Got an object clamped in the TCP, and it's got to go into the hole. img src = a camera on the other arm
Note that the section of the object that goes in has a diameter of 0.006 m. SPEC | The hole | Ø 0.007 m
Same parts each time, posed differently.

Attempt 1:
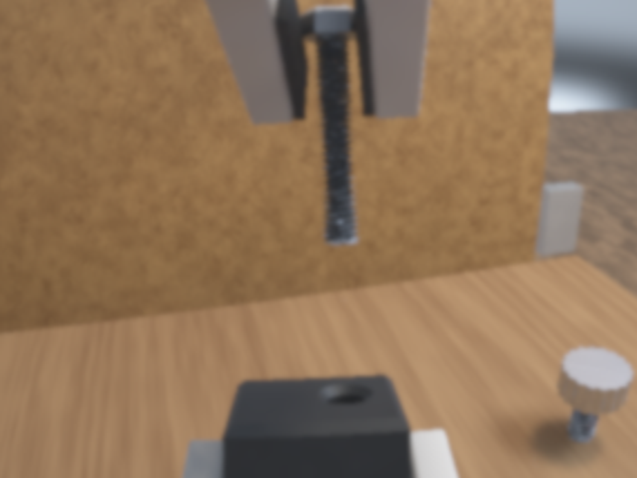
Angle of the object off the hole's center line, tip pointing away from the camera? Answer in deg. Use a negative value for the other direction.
0.0
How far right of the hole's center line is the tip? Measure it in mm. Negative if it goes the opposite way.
0.0
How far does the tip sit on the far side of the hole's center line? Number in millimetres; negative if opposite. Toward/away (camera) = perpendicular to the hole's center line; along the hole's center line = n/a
0.0
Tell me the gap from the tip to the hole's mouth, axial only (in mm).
26.7

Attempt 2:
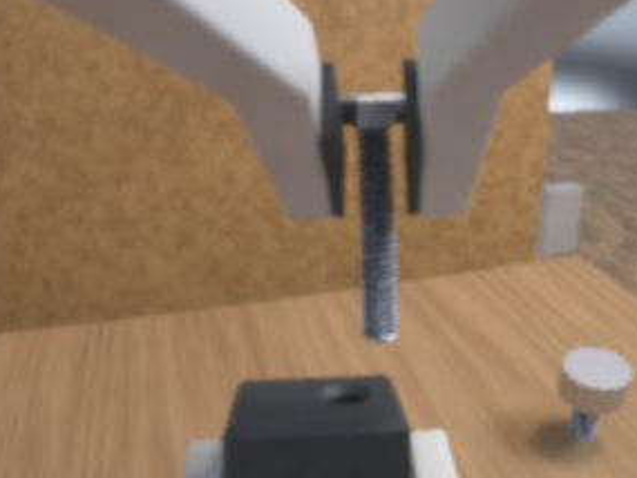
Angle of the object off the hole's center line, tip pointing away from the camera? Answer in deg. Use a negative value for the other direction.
7.5
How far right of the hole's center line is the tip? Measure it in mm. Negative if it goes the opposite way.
6.0
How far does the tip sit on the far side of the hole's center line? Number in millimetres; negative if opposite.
-4.1
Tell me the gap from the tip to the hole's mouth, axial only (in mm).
11.8

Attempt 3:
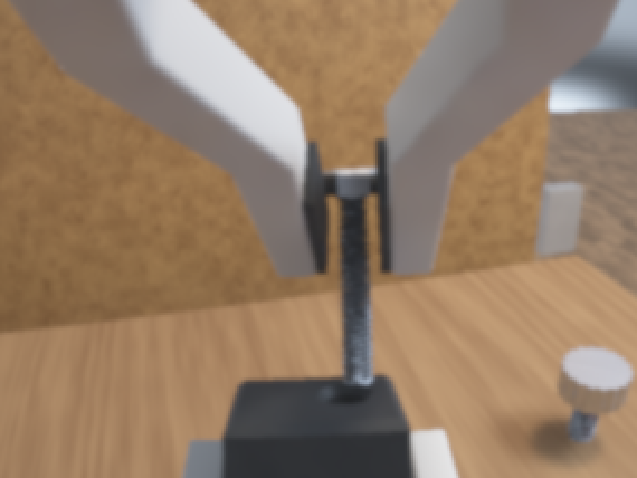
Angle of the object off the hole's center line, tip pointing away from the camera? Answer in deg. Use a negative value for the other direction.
0.0
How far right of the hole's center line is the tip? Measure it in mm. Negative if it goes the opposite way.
2.3
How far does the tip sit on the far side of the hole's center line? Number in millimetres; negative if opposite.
6.3
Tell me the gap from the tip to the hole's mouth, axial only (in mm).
0.1

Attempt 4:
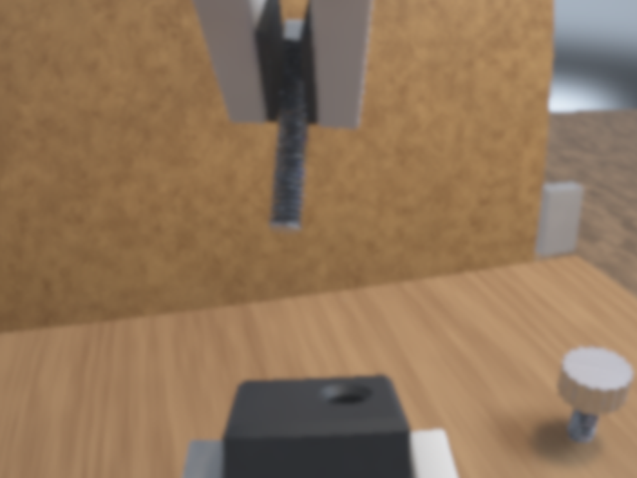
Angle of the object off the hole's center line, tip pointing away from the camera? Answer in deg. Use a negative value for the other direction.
-18.5
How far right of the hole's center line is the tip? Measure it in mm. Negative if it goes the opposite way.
-9.3
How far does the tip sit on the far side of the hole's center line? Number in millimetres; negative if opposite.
2.4
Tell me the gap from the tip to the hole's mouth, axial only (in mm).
29.1

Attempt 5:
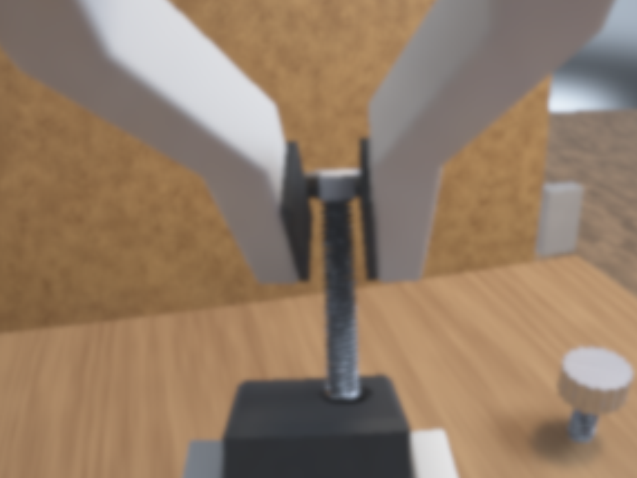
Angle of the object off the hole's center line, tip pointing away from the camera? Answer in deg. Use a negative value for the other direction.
0.1
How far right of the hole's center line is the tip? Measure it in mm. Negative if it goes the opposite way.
-0.5
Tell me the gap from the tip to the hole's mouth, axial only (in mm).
0.2

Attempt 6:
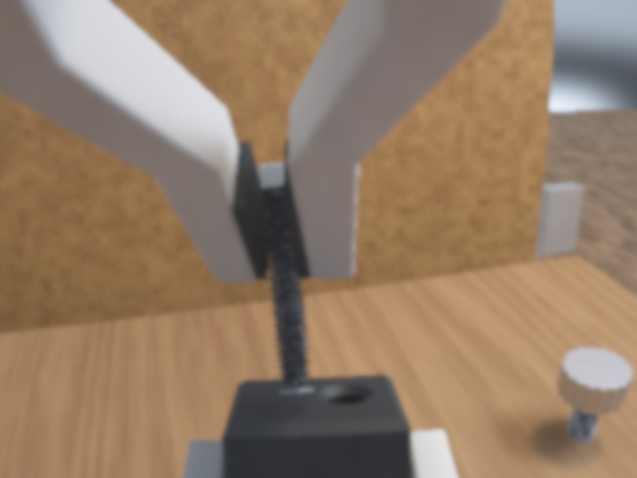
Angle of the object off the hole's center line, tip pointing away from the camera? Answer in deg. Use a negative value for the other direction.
-21.6
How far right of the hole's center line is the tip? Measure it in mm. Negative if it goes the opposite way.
-8.3
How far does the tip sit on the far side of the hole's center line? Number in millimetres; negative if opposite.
-6.7
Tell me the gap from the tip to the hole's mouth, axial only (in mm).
3.1

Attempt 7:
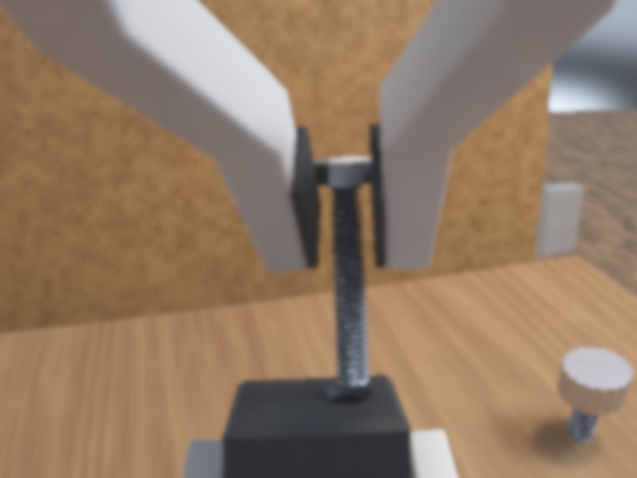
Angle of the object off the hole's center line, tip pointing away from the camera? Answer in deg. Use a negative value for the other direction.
0.3
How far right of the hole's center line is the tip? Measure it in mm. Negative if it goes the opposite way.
1.3
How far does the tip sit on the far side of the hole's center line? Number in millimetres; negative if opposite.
0.6
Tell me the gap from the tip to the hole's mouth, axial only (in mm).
2.2

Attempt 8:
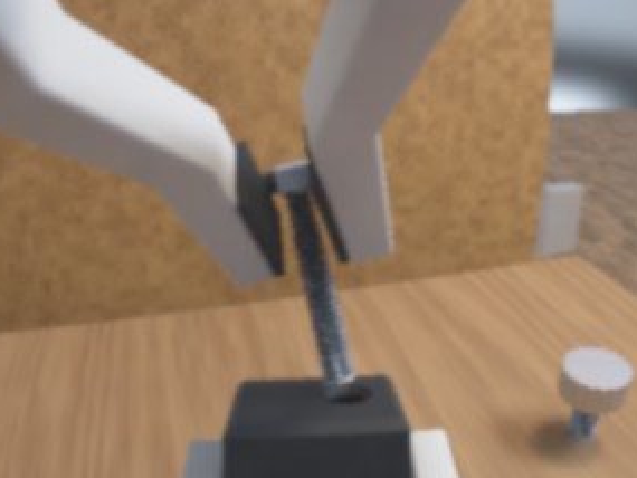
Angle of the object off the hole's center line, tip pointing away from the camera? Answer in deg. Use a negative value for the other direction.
-1.1
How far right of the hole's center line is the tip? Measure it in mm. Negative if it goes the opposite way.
-0.9
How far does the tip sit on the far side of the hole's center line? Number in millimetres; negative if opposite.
1.5
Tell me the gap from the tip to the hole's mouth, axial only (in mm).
2.2
